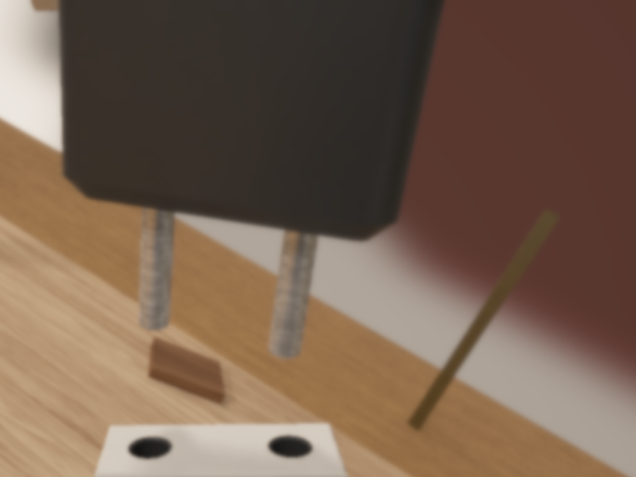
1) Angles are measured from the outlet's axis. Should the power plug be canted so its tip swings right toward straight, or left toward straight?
Right

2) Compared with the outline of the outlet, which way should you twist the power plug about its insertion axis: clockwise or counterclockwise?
Twist it counterclockwise.

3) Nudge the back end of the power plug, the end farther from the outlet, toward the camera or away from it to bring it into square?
Away from it

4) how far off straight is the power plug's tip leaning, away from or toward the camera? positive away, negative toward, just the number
+4°

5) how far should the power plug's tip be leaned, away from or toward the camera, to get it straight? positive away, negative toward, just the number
-4°

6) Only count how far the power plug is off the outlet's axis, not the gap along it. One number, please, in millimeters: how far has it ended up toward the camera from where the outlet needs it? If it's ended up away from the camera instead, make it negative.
-8 mm
